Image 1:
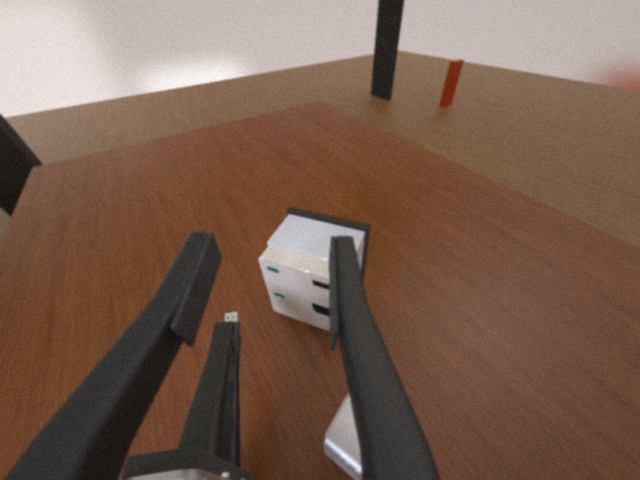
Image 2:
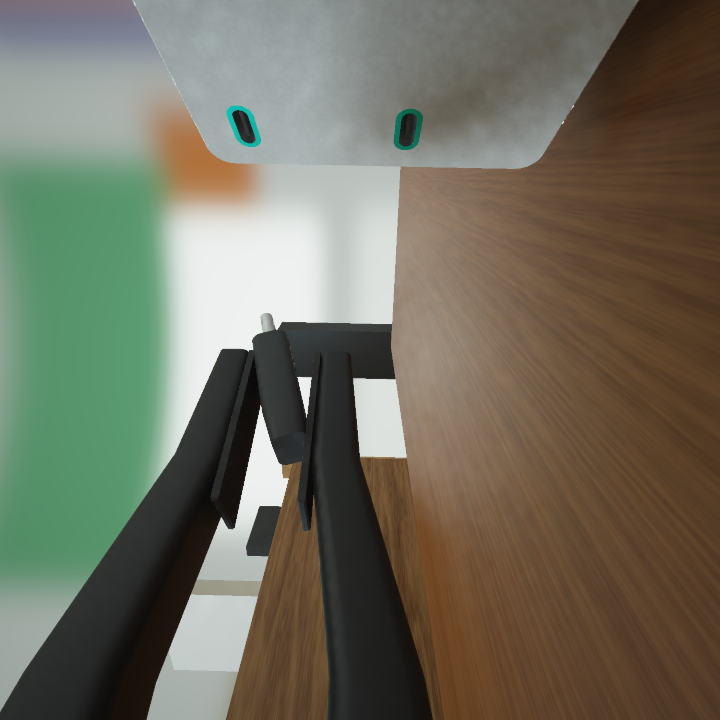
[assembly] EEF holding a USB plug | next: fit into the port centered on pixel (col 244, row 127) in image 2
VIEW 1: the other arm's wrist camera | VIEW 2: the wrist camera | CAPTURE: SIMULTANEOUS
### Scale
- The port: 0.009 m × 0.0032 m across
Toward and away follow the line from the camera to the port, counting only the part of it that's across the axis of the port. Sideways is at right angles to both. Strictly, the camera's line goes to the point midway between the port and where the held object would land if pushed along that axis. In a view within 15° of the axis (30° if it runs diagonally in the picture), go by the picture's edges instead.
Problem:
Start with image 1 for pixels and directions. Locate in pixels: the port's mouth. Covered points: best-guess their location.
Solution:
[272, 269]
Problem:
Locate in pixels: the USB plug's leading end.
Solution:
[231, 312]
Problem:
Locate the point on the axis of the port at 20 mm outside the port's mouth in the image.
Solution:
[258, 290]
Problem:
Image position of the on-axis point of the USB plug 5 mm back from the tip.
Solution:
[231, 320]
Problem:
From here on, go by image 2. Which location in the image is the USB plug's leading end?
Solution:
[269, 327]
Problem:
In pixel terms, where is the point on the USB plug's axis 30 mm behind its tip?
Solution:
[291, 445]
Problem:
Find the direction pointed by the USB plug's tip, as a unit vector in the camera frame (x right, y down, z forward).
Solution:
[-0.27, -0.70, 0.66]
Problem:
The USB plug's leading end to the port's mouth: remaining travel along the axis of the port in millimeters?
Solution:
39.7 mm
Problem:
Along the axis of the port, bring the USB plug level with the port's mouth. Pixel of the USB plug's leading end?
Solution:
[281, 163]
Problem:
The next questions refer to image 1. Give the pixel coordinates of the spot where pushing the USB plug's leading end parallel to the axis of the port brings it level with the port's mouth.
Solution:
[262, 270]
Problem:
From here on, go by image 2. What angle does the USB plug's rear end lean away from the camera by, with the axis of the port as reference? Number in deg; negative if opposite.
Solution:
-34
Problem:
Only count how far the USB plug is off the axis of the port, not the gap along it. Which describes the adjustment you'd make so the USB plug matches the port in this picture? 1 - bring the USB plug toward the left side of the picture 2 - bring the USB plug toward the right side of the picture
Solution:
1
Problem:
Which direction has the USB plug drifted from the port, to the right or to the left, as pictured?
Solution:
It has drifted to the right.
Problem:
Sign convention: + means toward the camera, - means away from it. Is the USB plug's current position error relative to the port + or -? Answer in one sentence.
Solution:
The error is -.
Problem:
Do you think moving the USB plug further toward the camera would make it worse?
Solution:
No
